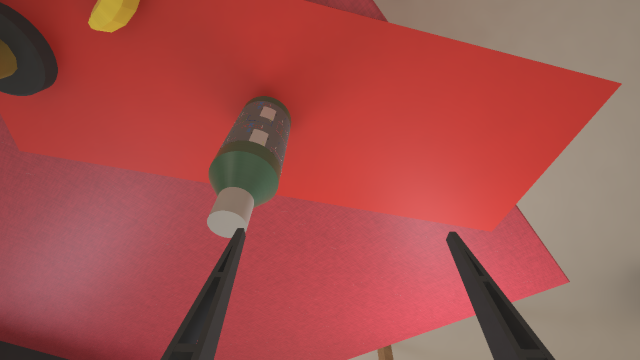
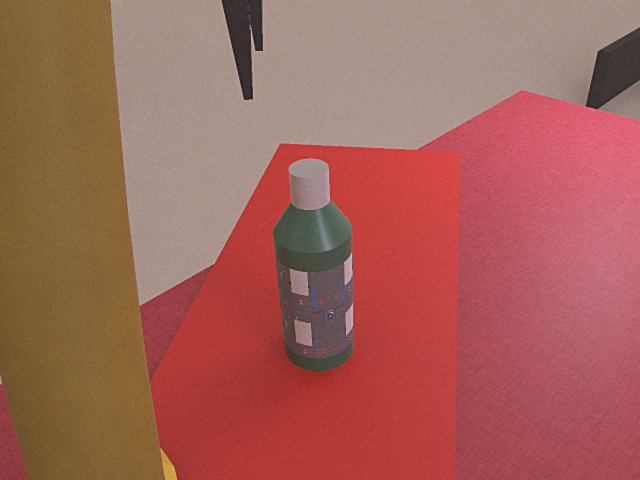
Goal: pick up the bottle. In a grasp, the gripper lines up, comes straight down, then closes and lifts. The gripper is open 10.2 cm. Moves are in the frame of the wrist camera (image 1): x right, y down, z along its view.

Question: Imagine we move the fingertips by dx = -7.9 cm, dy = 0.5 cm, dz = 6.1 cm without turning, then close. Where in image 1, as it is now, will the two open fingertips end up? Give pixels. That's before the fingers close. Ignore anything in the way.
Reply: (159, 223) and (300, 225)

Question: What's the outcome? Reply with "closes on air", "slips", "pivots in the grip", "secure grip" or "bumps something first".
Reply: secure grip

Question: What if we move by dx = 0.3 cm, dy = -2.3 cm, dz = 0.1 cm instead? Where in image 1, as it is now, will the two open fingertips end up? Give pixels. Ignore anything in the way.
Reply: (252, 187) and (453, 190)

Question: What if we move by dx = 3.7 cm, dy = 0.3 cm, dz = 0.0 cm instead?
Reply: (319, 237) and (521, 241)

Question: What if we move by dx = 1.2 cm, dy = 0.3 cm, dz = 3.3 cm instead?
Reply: (279, 227) and (442, 229)

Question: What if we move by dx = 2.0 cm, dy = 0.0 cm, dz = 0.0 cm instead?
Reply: (284, 232) and (487, 235)

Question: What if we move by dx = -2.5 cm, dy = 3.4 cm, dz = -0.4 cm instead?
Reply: (191, 302) and (400, 306)

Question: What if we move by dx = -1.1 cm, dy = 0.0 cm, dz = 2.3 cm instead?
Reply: (237, 224) and (410, 227)

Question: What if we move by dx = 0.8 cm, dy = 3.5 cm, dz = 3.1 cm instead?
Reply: (271, 278) and (436, 281)

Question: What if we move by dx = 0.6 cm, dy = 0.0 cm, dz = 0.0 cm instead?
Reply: (257, 232) and (459, 235)
